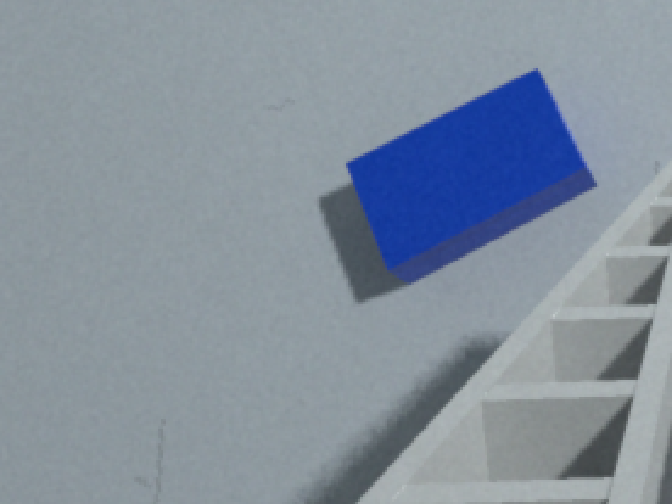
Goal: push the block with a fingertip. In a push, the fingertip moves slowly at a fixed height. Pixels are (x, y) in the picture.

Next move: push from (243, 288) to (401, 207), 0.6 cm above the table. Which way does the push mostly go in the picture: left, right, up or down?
right

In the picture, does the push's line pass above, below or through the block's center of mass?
Through it

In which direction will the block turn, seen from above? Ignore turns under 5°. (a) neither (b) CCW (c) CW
a
